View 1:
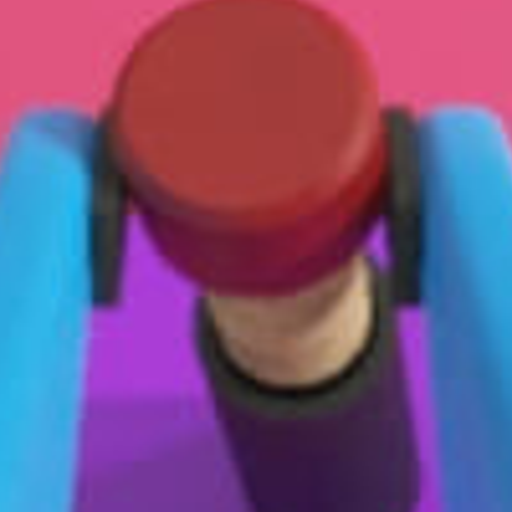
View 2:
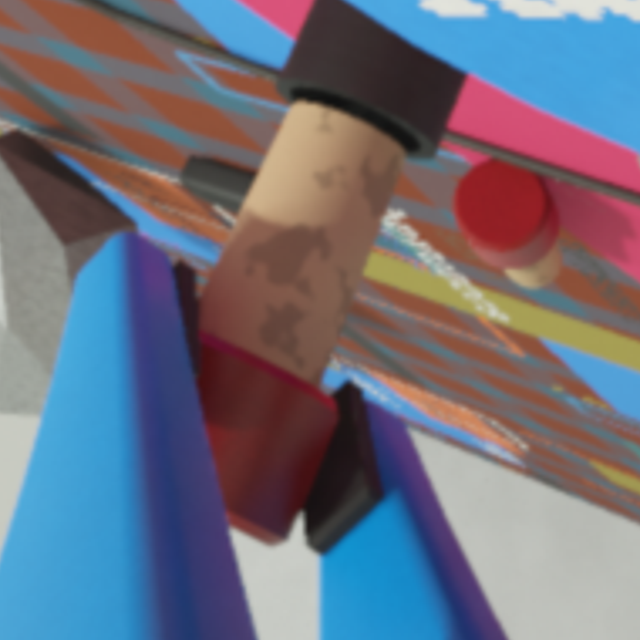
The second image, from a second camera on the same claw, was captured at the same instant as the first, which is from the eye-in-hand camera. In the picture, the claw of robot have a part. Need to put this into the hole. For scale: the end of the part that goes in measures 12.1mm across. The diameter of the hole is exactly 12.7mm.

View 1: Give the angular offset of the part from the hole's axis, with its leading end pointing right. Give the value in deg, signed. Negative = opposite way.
0
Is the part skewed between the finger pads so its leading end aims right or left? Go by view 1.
Right
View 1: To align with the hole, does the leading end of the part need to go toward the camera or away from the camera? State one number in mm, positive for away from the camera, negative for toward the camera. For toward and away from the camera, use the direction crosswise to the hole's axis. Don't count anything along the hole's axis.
0.0
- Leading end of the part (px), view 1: (293, 312)
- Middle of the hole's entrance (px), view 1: (294, 319)
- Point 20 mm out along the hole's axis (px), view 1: (266, 205)
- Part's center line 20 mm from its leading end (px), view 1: (265, 196)
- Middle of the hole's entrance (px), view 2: (354, 120)
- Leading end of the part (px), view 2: (348, 132)
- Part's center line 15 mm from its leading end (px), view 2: (281, 289)
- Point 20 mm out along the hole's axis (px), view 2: (264, 330)
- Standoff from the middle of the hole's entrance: 1.3 mm
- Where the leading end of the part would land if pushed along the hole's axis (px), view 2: (353, 119)
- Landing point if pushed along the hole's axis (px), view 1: (295, 319)
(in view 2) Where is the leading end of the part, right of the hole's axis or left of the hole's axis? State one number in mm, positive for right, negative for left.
-0.1
